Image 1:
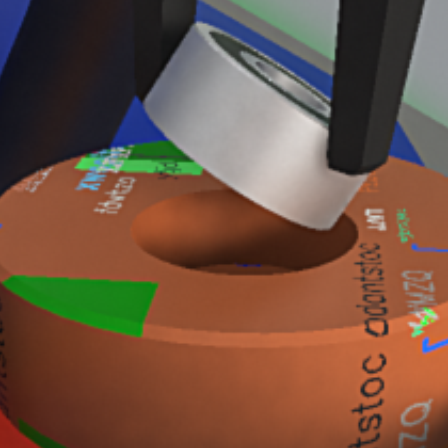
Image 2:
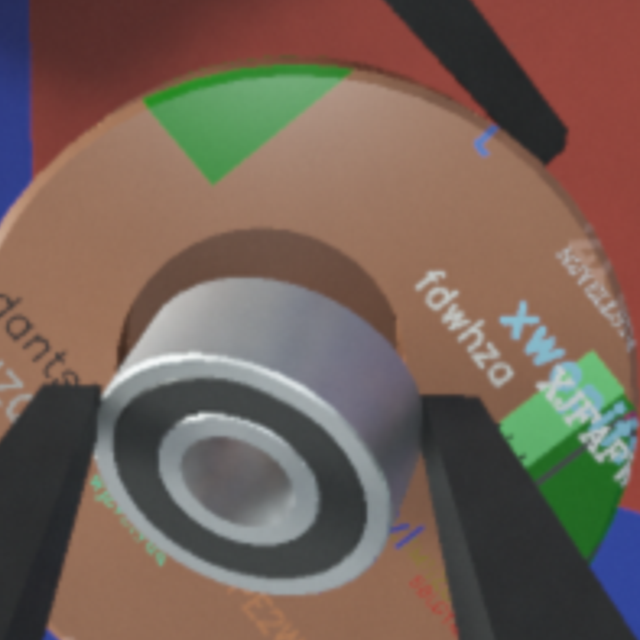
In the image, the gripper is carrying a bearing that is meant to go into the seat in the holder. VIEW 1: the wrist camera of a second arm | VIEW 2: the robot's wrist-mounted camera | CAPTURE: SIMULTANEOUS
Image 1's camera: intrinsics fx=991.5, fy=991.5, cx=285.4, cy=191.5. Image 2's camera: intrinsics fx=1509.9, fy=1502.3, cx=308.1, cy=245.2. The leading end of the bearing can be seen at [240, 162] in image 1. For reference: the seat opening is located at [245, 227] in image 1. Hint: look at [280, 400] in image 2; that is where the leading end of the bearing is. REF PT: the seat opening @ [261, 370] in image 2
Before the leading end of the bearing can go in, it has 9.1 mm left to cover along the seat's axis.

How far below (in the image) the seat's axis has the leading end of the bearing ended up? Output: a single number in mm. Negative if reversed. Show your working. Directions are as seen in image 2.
Leading end at [280, 400], seat at [261, 370]
Gap along the axis ≈ 9.1 mm
Pushed straight in, it lands at [280, 377]
Its miss has a component of 7.5 px down in the image
Scale that way ≈ 8.68 px/mm
Offset = 7.5 / 8.68 = 0.9 mm
So: 0.9

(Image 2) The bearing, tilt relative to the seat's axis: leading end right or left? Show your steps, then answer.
Leading end at [280, 400]
10 mm back along its center line: [247, 463]
If it were straight, that would be at [281, 427]
The difference has a component of 33.9 px left
At about 10.05 px/mm, that's 33.9 / 10.05 = 3.4 mm
Its rear end leans asin(3.4 / 10) = 20° that way, so its leading end points right
So: Right

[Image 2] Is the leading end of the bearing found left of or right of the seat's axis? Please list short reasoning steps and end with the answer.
Leading end at [280, 400], seat at [261, 370]
Gap along the axis ≈ 9.1 mm
Pushed straight in, it lands at [280, 377]
Its miss has a component of 19.1 px right
Scale that way ≈ 9.0 px/mm
Offset = 19.1 / 9.0 = 2.1 mm
So: Right

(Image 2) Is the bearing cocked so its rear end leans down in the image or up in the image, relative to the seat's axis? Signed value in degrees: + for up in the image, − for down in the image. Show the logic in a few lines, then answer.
Leading end at [280, 400]
10 mm back along its center line: [247, 463]
If it were straight, that would be at [281, 427]
The difference has a component of 39.9 px down in the image
At about 9.62 px/mm, that's 39.9 / 9.62 = 4.1 mm
Its rear end leans asin(4.1 / 10) = 24° that way, so its leading end points up in the image
So: -24
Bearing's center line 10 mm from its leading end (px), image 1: [279, 103]
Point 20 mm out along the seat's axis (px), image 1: [248, 90]
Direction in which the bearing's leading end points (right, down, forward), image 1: [-0.56, 0.80, 0.20]
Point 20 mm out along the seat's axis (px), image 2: [259, 421]
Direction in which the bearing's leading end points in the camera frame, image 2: [0.32, -0.56, 0.77]
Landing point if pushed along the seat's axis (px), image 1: [238, 221]

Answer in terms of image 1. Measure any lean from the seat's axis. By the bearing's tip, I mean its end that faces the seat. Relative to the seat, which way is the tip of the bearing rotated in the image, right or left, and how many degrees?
Left, 32 degrees
